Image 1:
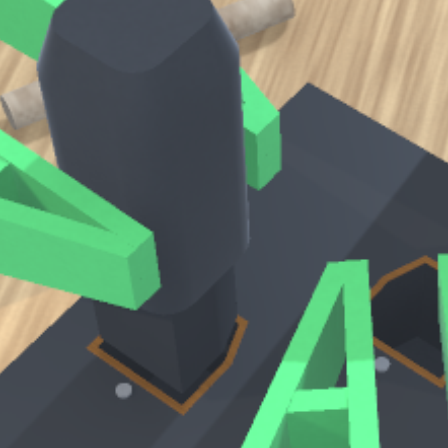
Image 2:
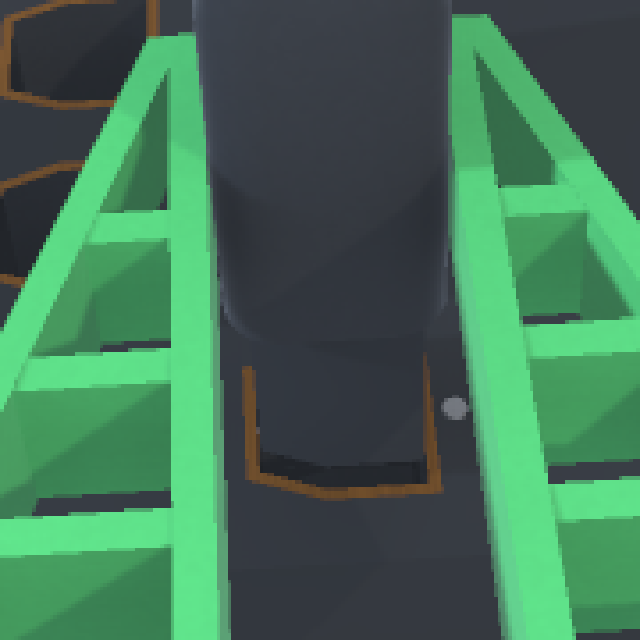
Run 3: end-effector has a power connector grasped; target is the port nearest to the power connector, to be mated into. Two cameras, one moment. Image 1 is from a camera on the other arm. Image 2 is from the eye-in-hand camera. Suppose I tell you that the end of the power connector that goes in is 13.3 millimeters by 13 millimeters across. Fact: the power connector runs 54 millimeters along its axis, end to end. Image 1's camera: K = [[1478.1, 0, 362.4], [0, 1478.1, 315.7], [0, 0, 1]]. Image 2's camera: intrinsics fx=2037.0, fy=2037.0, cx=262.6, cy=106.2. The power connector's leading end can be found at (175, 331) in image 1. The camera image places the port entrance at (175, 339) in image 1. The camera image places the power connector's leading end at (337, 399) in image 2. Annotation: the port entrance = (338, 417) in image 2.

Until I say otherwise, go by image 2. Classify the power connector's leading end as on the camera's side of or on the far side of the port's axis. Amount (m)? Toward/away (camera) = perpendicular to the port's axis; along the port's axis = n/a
far side, 0.0003 m
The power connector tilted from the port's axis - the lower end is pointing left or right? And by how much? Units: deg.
0°
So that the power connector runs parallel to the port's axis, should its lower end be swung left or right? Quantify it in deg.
0°
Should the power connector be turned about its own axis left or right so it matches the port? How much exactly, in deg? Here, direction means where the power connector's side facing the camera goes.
0°
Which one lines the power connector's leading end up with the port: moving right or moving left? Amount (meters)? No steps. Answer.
0.0000 m
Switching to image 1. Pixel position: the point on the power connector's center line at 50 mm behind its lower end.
(136, 45)
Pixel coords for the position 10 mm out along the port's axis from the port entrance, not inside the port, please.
(168, 294)
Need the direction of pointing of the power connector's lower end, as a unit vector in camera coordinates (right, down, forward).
[-0.03, 0.56, 0.83]
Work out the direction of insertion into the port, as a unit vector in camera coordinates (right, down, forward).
[-0.03, 0.56, 0.83]
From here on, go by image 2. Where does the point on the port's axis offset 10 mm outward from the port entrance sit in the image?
(335, 342)
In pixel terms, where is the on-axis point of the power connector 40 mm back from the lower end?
(322, 47)
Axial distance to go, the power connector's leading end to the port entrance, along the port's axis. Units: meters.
0.0021 m
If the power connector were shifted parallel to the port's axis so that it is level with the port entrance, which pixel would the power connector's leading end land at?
(338, 414)
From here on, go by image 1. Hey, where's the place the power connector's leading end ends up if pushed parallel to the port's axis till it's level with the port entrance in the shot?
(176, 340)
